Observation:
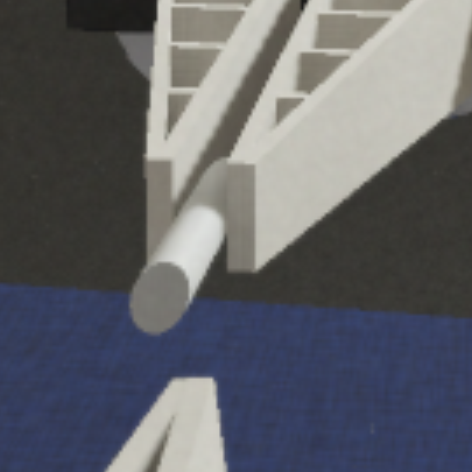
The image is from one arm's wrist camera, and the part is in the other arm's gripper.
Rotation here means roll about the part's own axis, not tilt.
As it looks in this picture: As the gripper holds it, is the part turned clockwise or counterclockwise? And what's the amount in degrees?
Clockwise, 23°
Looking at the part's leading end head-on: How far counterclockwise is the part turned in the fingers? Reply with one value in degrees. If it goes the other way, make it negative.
-23
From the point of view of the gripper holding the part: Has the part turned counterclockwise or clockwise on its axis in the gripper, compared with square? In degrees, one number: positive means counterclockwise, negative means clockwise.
+23
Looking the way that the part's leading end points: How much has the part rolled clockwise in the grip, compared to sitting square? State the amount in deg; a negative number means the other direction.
-23
